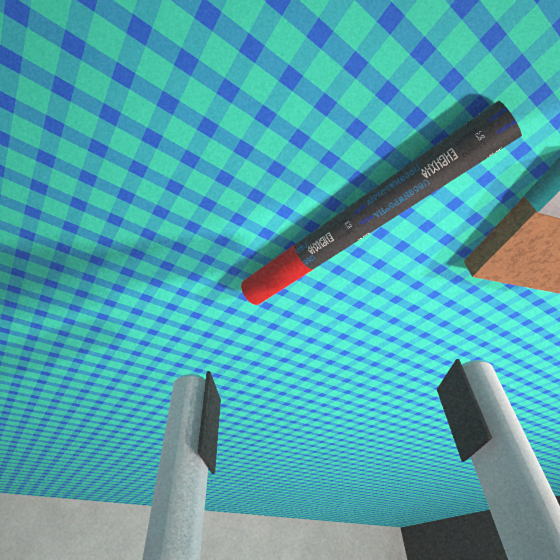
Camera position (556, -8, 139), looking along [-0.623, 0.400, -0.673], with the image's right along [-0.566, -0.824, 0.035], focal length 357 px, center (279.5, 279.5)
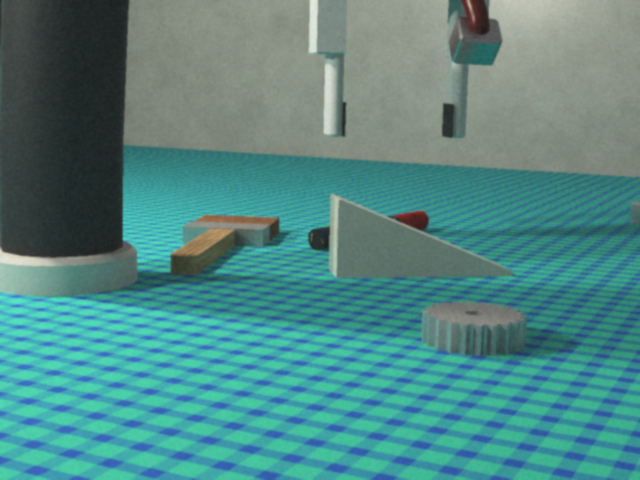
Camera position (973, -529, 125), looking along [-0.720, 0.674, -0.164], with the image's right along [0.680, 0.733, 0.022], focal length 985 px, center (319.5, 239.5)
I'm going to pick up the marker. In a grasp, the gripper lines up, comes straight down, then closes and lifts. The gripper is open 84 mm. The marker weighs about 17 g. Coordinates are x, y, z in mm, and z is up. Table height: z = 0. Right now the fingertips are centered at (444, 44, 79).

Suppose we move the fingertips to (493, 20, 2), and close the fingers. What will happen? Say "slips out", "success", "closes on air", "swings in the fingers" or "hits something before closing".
hits something before closing

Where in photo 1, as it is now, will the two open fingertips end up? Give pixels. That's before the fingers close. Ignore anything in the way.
(193, 143) and (402, 133)
